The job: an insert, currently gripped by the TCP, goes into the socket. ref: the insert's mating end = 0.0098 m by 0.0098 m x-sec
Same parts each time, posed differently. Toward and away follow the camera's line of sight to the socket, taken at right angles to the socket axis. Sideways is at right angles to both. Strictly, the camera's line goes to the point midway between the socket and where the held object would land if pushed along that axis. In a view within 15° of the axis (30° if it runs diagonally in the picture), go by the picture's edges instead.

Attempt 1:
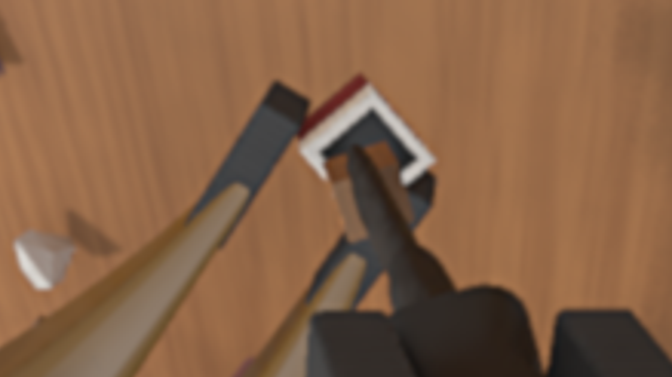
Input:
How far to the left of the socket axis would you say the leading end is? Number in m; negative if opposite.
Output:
+0.0036
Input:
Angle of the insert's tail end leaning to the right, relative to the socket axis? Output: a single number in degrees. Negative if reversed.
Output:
+6.5
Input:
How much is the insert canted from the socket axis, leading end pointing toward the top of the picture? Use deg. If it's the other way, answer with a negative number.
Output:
+11.1
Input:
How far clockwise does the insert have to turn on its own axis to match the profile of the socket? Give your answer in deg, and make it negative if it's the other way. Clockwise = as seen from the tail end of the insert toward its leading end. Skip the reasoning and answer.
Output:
-22.6
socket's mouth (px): (368, 155)
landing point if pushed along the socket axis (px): (347, 148)

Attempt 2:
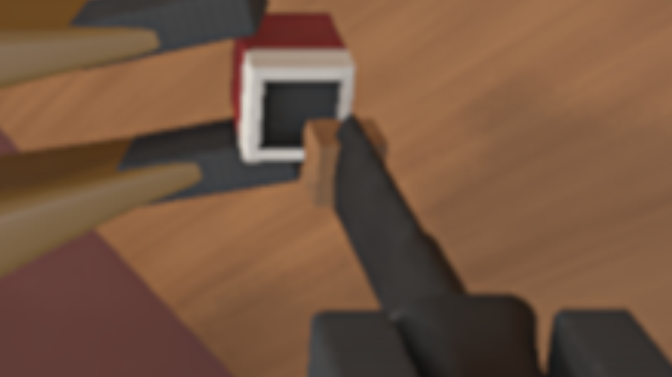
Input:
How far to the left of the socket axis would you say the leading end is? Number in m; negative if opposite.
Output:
-0.0035
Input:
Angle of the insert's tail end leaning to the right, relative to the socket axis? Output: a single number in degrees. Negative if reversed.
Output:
+3.6
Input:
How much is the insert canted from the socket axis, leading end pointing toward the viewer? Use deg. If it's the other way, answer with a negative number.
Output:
+1.6
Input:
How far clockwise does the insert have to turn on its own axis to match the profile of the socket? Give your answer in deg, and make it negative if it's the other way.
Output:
0.0
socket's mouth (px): (299, 115)
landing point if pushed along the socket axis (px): (326, 122)

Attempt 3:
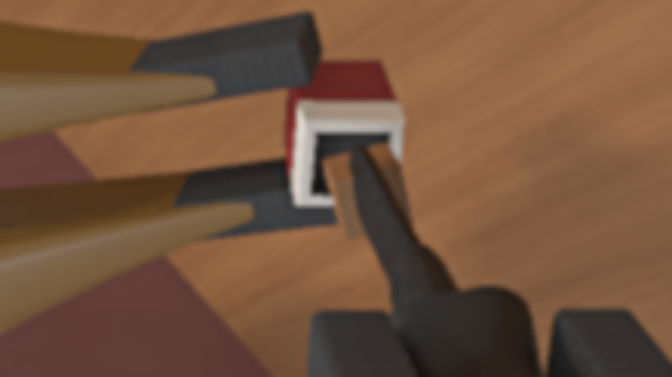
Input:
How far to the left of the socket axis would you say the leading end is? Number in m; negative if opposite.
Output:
-0.0011
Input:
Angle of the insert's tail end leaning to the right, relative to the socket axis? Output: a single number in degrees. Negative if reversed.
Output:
+4.6
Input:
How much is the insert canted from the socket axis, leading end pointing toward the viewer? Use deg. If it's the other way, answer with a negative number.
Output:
-5.4
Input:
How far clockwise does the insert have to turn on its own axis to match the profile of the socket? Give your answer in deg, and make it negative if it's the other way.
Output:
+16.1
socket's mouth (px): (349, 165)
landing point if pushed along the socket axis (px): (350, 141)

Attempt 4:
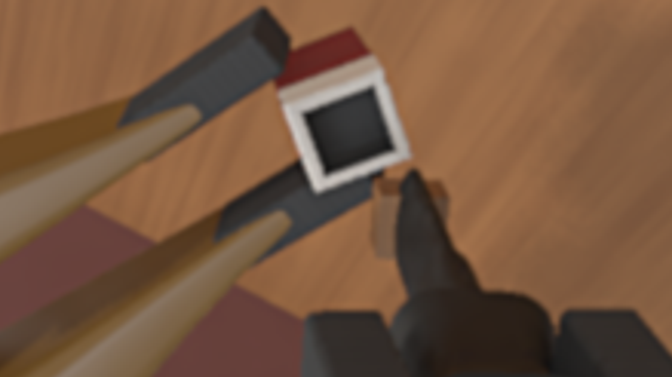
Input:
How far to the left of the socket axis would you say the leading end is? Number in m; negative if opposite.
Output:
-0.0018
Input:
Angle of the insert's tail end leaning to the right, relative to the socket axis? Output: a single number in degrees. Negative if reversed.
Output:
-3.1
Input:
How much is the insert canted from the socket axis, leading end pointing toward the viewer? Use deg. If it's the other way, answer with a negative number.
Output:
-7.5
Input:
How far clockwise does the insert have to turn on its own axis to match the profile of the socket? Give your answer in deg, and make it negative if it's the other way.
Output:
-22.1
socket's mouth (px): (349, 131)
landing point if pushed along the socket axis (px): (389, 181)

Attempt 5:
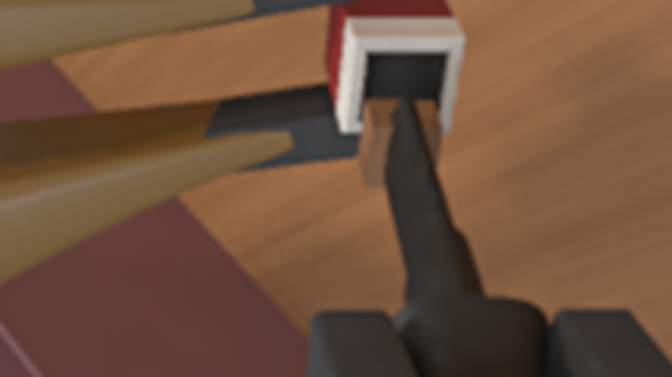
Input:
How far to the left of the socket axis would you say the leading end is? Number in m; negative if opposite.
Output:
+0.0031
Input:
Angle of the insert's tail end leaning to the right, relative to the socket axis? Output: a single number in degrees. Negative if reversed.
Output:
-1.9
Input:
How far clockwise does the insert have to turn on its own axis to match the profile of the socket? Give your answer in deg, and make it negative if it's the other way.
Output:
0.0
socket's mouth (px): (403, 87)
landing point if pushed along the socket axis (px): (391, 118)

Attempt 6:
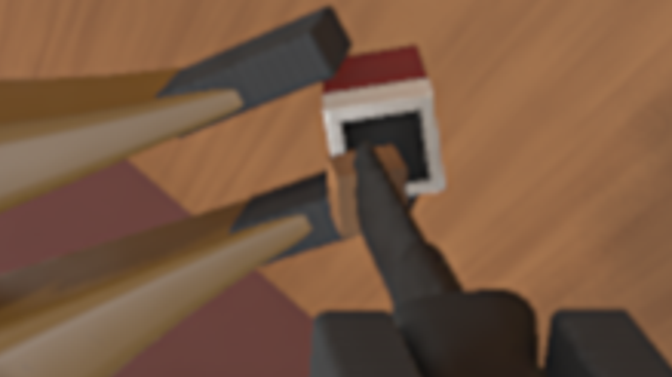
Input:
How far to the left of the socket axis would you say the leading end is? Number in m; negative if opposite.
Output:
+0.0042
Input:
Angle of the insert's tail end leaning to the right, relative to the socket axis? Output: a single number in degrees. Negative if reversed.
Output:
+8.4
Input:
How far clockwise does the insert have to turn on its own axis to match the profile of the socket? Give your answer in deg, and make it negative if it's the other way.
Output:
-4.1
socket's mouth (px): (385, 151)
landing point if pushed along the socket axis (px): (360, 171)

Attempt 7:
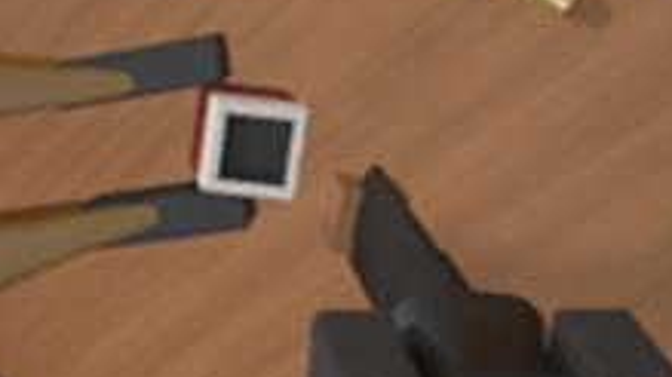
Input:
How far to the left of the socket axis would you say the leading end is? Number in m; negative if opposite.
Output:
-0.0118
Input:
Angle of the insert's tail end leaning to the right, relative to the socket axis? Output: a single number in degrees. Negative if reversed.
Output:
-1.3
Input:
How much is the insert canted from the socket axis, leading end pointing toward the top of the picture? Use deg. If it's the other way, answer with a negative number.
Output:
+6.3
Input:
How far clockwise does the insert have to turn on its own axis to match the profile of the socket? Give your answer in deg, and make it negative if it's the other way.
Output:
+0.1
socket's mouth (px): (255, 150)
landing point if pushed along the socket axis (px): (324, 168)

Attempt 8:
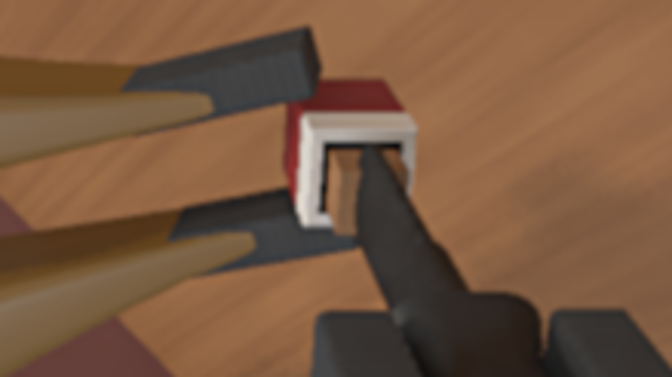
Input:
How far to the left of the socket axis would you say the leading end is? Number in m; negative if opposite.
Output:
0.0000
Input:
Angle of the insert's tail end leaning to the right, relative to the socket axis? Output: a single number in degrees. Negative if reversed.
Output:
0.0
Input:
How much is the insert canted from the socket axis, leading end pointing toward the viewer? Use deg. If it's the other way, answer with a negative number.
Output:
0.0
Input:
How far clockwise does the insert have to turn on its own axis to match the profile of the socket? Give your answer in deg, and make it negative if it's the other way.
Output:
0.0
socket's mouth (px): (360, 178)
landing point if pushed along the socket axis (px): (360, 178)
